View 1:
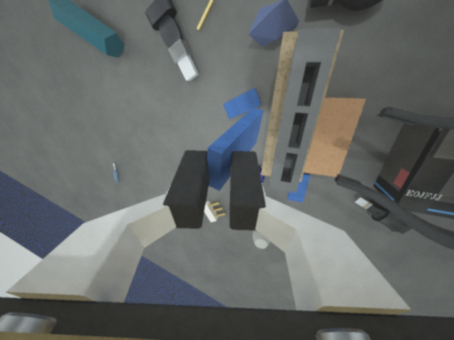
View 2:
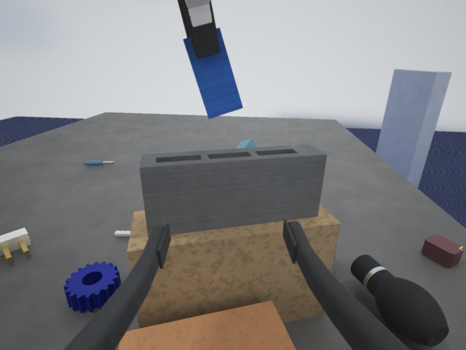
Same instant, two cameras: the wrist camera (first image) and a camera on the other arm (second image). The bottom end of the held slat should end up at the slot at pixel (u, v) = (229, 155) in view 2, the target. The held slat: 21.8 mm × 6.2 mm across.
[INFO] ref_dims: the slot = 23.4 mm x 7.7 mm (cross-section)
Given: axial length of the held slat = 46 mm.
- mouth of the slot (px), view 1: (297, 131)
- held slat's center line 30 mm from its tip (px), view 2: (210, 63)
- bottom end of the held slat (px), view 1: (255, 126)
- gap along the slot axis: 18 mm
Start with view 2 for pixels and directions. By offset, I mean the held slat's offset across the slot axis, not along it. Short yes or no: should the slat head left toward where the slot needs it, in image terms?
No
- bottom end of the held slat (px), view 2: (225, 113)
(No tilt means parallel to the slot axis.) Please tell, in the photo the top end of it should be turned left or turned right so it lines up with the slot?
right
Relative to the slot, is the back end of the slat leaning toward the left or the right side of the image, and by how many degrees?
Toward the left side, 17.8 degrees
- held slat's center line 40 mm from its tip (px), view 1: (221, 163)
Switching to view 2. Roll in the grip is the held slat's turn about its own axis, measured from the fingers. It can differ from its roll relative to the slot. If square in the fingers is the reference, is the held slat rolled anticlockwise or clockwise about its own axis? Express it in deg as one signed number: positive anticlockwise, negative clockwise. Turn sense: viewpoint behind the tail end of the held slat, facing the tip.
-4.9
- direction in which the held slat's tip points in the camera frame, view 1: [0.48, -0.58, 0.65]
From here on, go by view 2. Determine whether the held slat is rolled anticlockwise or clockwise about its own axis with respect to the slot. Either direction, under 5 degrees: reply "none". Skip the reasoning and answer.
clockwise
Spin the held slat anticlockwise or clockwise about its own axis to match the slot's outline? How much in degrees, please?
anticlockwise, 8.2 degrees
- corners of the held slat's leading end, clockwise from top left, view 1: (253, 107), (263, 110), (256, 143), (247, 140)
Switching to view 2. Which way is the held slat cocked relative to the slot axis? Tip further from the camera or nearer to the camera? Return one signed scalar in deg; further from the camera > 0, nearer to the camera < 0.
-8.5
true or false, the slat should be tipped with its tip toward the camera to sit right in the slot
false
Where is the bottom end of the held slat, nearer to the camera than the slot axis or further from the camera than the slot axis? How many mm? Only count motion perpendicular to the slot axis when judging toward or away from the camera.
further, 26 mm
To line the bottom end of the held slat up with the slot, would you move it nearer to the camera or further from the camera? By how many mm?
nearer, 26 mm
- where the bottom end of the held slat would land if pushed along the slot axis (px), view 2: (225, 141)
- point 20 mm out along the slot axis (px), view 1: (300, 138)
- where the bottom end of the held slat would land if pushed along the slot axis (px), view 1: (258, 122)
